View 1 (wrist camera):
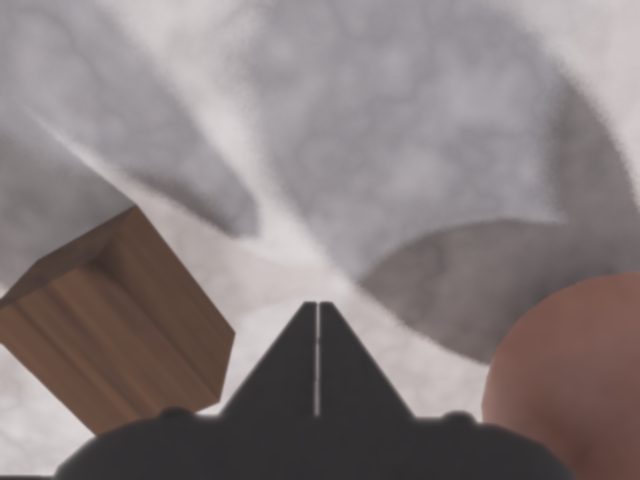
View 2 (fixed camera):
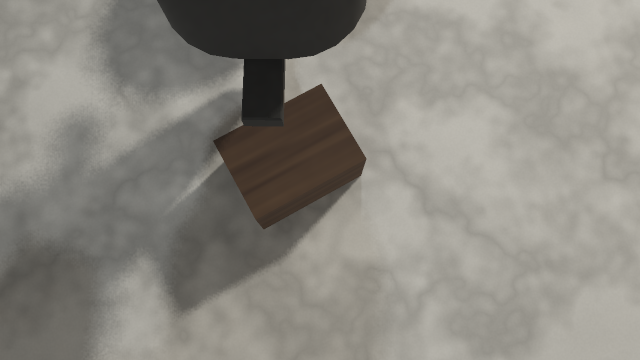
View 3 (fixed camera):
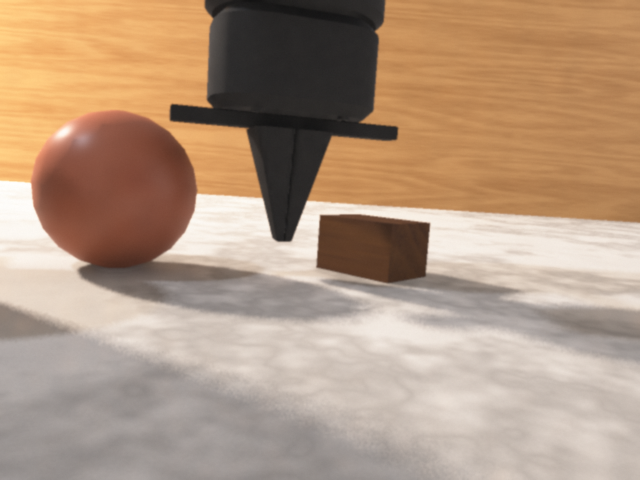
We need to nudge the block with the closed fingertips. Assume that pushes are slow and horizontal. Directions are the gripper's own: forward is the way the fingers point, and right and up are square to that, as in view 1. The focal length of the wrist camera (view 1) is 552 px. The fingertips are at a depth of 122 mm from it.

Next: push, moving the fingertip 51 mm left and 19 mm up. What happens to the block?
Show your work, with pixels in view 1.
The push goes from (318, 317) to (71, 238).
In view 1, it goes mostly left.
The center of mass is at (123, 327). Projected to the push's height, it's at (121, 332).
The push's line passes above the center of mass.
Pushing left, above the center of mass, turns it counterclockwise.
Answer: It slides, and turns counterclockwise by about 30° (seen from above).

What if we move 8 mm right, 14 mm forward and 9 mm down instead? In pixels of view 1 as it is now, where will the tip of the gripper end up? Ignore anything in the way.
(349, 316)

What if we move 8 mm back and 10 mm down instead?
(317, 376)

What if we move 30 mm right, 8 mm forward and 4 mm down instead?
(444, 312)

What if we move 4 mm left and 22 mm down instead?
(301, 394)
